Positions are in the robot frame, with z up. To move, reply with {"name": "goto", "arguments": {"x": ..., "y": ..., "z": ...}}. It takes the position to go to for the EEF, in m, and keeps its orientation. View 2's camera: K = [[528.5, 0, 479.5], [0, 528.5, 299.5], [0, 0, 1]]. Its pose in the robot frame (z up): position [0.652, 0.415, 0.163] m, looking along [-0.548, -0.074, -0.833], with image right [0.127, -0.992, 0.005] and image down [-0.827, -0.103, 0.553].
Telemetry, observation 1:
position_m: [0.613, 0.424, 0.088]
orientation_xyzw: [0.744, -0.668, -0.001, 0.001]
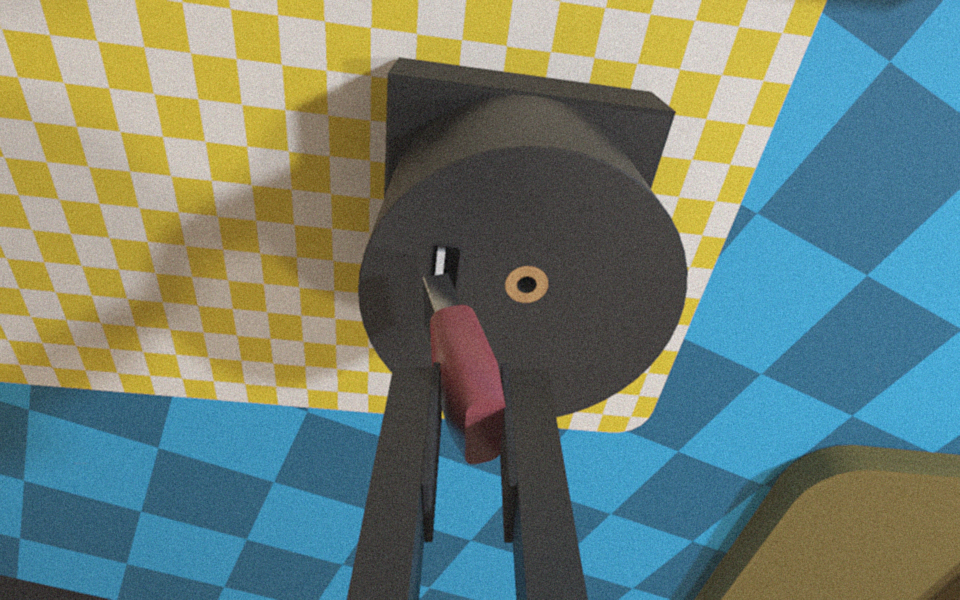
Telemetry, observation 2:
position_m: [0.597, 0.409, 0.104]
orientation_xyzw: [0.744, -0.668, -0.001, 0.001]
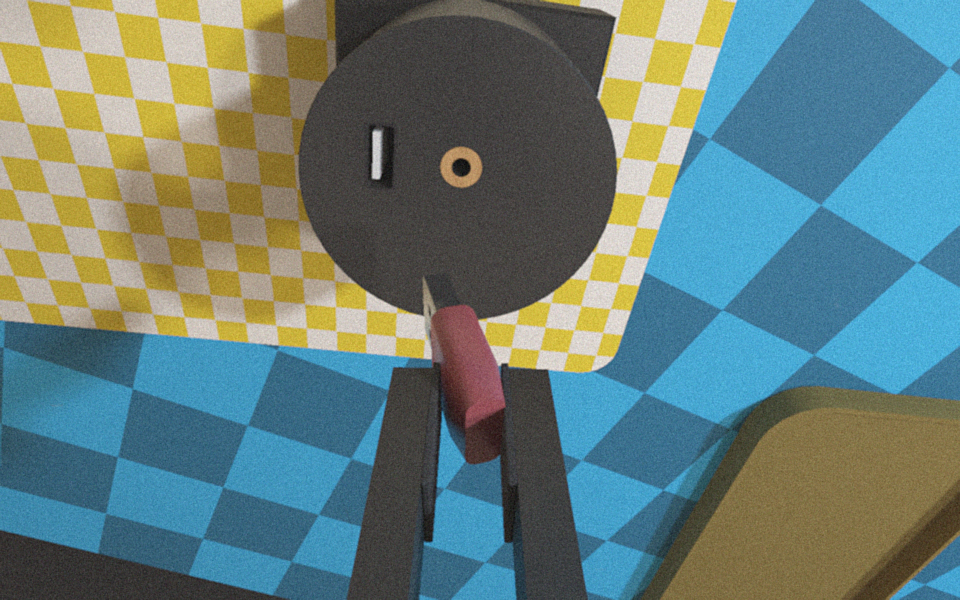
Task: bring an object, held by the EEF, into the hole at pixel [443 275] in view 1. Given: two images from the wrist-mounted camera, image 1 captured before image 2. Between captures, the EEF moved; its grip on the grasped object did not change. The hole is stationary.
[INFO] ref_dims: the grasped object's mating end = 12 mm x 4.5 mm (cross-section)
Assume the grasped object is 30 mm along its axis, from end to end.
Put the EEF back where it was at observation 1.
{"name": "goto", "arguments": {"x": 0.613, "y": 0.424, "z": 0.088}}
